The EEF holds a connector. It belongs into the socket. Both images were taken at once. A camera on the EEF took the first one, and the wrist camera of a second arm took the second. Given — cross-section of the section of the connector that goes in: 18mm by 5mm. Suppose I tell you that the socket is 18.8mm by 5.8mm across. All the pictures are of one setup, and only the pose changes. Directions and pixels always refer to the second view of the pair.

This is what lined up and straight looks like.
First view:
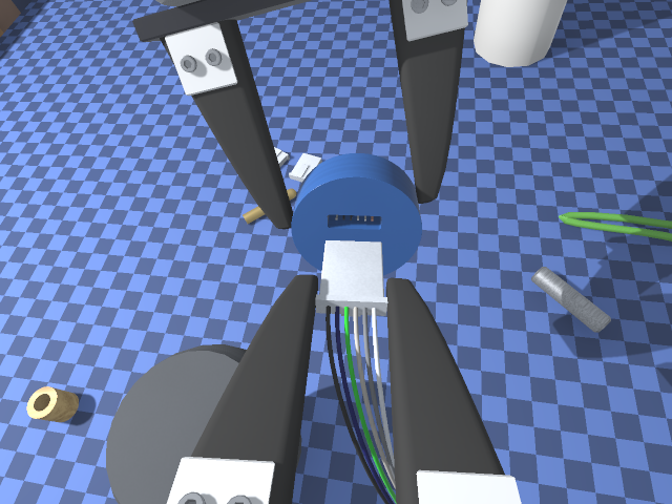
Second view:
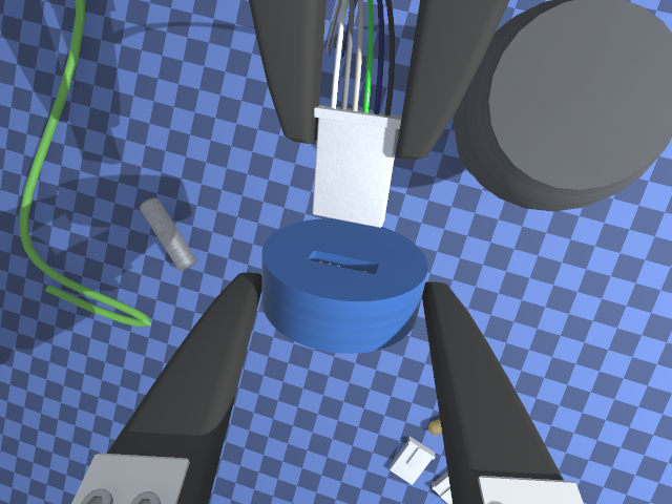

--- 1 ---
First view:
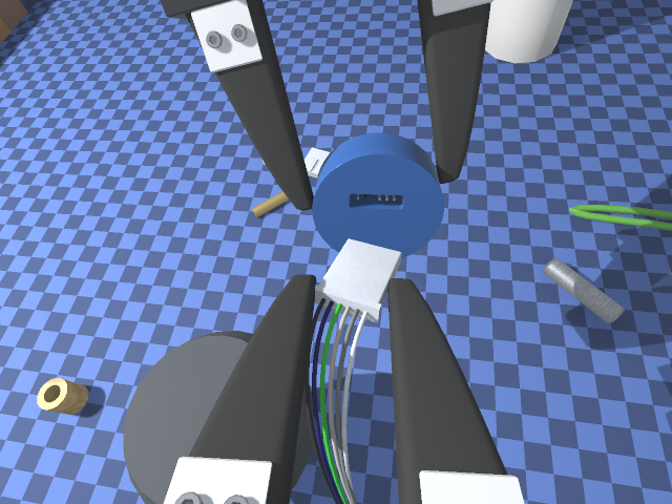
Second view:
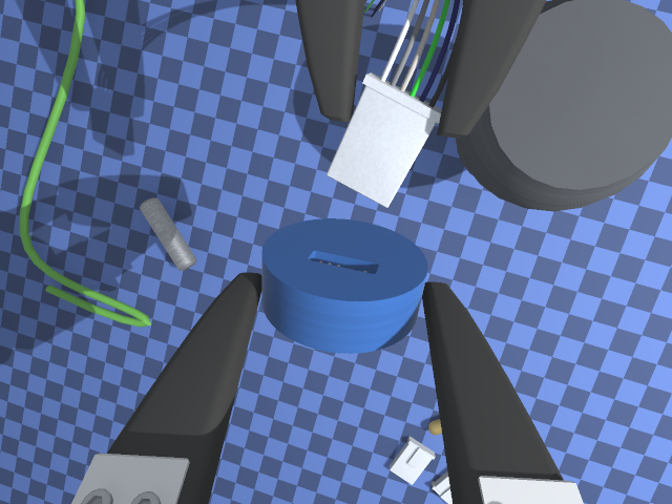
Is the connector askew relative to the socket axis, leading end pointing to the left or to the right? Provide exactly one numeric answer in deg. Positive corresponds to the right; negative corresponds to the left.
-18

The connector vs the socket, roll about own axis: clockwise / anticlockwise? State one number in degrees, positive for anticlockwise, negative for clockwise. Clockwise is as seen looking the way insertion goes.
0

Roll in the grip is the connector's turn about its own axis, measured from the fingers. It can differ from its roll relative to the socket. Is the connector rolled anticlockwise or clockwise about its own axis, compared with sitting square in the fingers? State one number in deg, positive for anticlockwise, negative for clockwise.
-1

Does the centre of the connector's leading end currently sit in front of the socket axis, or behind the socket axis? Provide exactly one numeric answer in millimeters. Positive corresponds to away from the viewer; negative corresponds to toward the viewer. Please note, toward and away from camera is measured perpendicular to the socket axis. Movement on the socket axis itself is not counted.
6

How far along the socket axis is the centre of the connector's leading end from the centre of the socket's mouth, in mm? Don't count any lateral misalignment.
19 mm

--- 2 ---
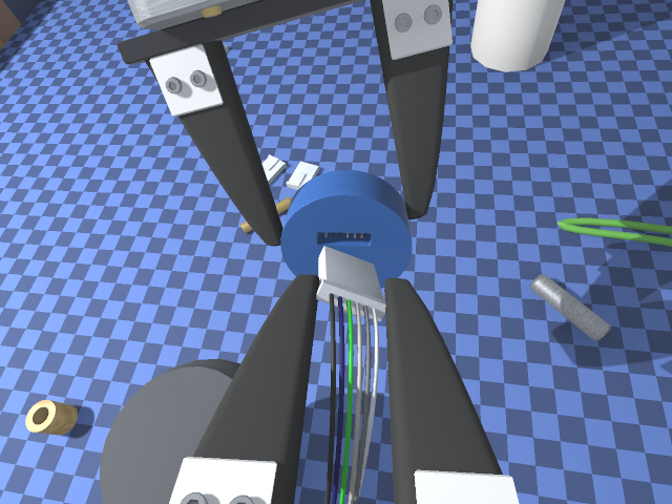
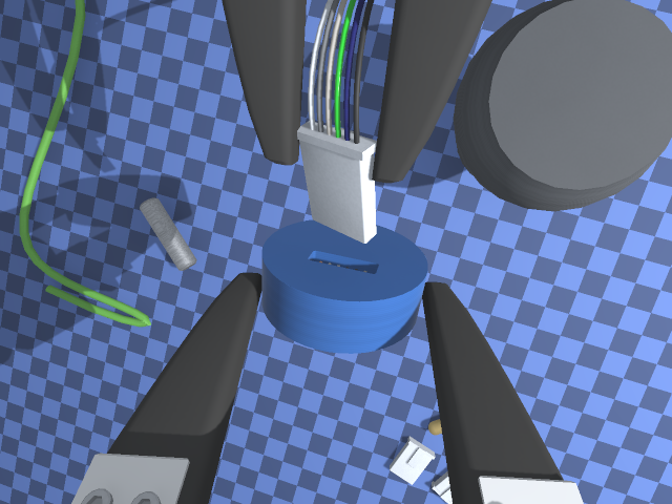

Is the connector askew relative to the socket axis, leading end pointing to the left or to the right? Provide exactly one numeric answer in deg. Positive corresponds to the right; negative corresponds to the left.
9

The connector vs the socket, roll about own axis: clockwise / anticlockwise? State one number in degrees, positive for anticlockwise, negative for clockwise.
-24

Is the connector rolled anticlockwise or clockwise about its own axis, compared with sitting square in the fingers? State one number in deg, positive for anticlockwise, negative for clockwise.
-22

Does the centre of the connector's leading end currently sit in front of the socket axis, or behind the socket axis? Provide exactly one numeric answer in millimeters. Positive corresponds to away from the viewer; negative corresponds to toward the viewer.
2

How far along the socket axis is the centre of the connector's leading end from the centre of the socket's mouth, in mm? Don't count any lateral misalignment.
10 mm

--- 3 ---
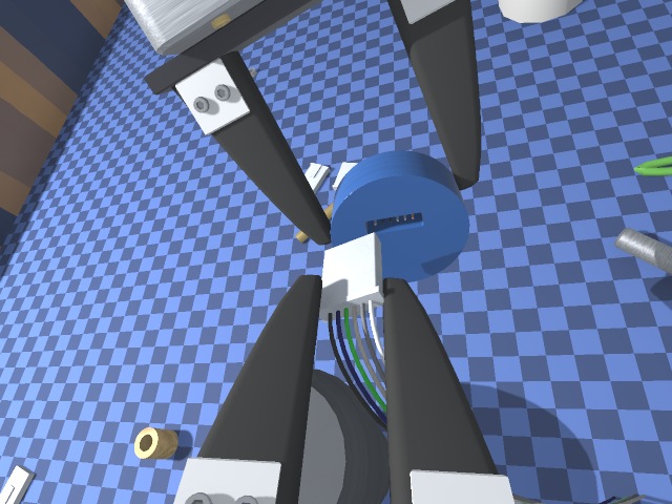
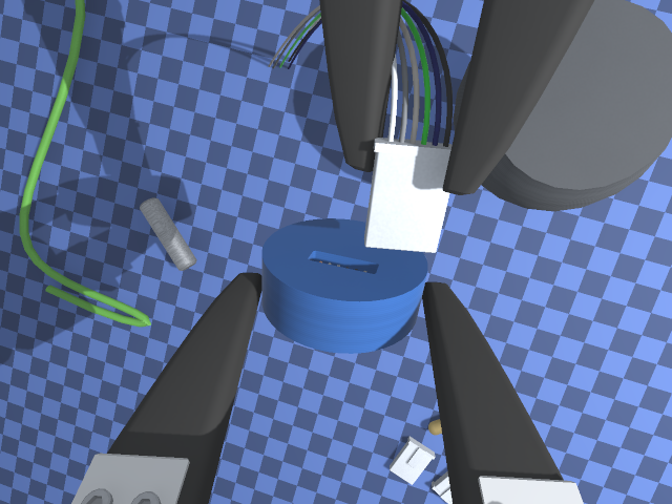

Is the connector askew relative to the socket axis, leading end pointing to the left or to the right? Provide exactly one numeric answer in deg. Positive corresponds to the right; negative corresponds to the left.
0

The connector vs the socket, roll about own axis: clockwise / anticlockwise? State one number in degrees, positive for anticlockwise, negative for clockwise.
14

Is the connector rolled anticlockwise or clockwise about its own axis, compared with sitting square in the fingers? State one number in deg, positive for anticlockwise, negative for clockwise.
28

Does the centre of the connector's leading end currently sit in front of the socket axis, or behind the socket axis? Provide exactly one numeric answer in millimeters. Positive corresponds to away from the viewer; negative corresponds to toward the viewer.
-1

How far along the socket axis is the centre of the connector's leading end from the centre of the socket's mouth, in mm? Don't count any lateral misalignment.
8 mm

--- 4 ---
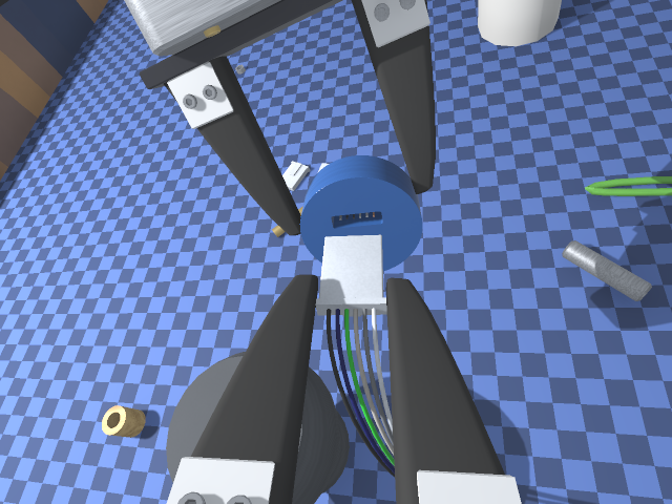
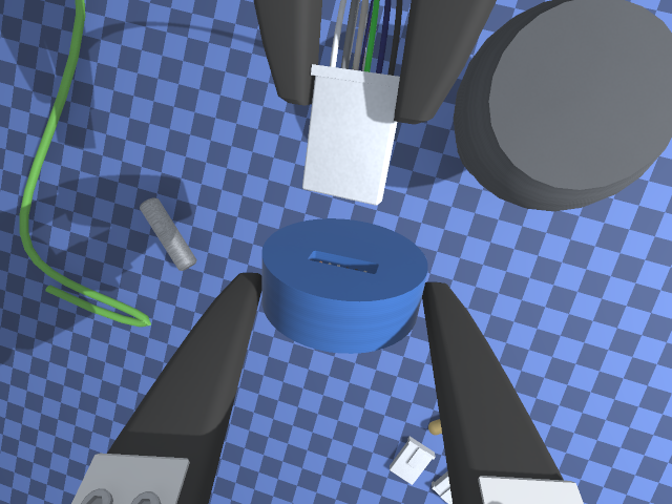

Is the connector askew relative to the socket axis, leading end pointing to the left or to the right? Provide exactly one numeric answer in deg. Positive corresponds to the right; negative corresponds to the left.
-3

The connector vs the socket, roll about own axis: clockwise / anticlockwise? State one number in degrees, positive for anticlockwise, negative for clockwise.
-4

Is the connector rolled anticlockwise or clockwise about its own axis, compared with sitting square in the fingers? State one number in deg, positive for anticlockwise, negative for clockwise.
6

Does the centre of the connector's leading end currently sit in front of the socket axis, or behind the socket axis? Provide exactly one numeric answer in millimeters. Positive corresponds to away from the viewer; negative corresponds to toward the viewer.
-8

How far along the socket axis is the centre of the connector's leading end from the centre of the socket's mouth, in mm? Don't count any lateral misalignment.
22 mm
